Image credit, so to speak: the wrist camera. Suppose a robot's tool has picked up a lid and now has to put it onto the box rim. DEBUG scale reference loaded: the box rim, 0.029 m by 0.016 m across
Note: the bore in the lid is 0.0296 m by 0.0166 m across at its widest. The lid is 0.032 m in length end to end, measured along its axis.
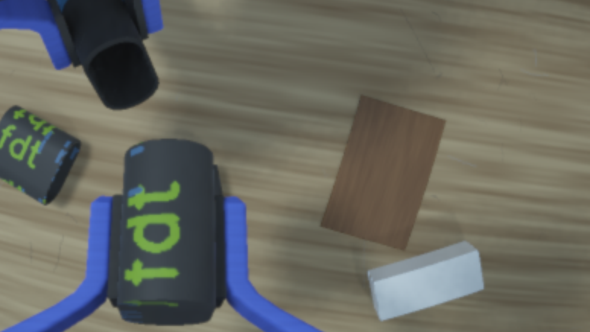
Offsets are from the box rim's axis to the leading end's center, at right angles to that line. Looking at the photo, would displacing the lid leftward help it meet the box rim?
Yes
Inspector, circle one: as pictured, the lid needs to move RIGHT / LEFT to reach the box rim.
Left
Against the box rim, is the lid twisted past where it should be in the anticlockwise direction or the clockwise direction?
clockwise
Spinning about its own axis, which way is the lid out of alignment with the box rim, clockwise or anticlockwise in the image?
It's out clockwise.
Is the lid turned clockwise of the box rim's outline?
Yes.
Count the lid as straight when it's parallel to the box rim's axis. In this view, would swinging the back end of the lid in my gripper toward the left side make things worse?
Yes
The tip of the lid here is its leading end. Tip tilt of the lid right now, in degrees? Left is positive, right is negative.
-22.6°
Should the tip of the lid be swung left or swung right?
It should be swung left.
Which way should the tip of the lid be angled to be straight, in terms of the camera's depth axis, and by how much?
Away from the camera, 1.6°
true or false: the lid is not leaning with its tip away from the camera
true
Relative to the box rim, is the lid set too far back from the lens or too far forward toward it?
Too far forward toward the lens, 1 mm.
